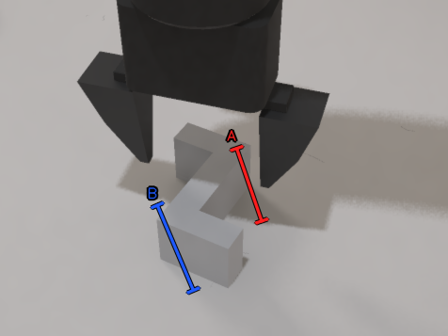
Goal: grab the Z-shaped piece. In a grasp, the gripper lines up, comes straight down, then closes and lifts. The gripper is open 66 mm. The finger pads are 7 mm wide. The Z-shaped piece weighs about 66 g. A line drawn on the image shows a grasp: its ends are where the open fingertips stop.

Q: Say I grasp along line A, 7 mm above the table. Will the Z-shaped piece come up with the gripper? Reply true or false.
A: false
